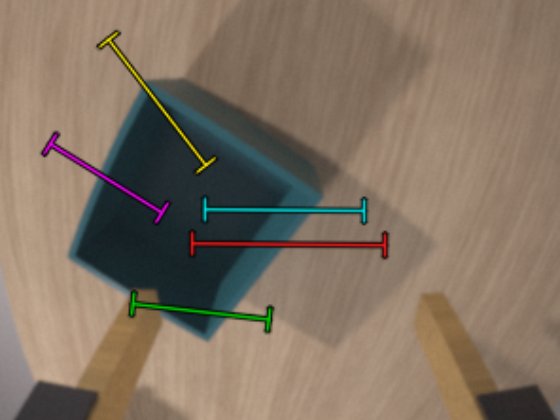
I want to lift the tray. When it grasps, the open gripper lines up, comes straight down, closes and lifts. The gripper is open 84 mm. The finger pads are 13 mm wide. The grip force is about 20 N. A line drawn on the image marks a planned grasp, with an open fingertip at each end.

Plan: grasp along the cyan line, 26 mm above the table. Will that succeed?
Yes.
